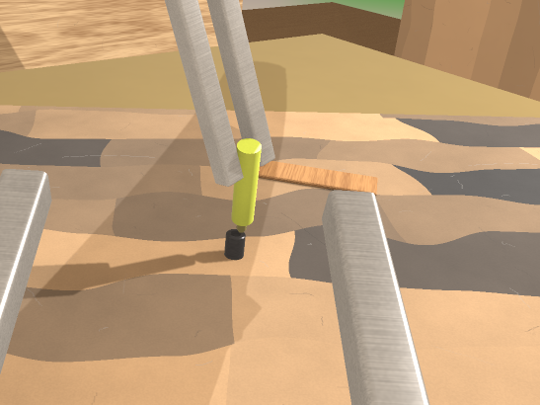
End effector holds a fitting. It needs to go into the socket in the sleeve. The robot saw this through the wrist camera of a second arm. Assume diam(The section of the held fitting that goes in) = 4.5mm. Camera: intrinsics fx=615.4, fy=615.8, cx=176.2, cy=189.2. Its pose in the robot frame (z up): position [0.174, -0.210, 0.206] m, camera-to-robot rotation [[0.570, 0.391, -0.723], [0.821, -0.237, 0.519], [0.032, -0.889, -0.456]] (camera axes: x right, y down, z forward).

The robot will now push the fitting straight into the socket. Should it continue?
Not yet. Tilt the fitting's top 16° away from the camera, pivoting on its tip. Move the fitting 2.4 mm left and 2.5 mm toward the camera. Then push it straight in.

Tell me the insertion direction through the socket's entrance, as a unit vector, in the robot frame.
[0.00, 0.00, -1.00]

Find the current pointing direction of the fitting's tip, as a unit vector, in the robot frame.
[-0.20, 0.19, -0.96]
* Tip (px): [241, 230]
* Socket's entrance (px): [235, 233]
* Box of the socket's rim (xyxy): [230, 230, 241, 236]
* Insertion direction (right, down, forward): [-0.03, 0.89, 0.46]
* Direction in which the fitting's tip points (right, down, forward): [0.01, 0.73, 0.68]
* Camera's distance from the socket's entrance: 28.4 cm

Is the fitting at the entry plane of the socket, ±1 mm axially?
Yes
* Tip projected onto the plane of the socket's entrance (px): [241, 231]
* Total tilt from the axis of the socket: 16°
